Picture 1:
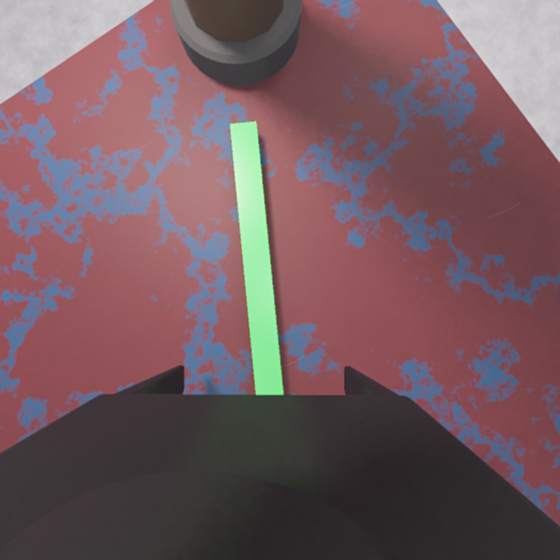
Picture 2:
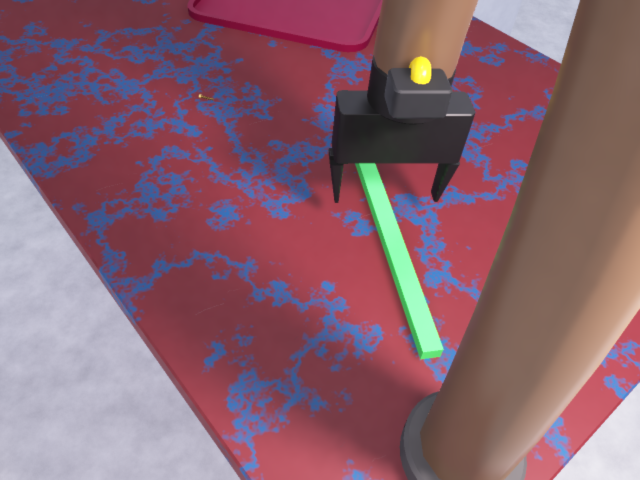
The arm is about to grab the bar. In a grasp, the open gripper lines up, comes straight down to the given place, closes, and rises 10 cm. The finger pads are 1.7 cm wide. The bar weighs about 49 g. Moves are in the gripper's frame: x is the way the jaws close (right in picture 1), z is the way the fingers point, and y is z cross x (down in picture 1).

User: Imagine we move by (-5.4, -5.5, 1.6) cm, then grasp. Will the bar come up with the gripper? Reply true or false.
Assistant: false

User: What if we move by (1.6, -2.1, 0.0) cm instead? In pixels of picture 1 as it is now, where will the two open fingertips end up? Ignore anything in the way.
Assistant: (210, 343) and (369, 344)

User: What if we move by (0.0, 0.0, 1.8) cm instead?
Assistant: (195, 368) and (336, 369)

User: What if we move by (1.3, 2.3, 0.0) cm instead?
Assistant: (204, 418) and (365, 418)

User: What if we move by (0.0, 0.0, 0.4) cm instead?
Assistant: (186, 376) and (342, 377)

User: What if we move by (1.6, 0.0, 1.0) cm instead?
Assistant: (215, 372) and (364, 373)
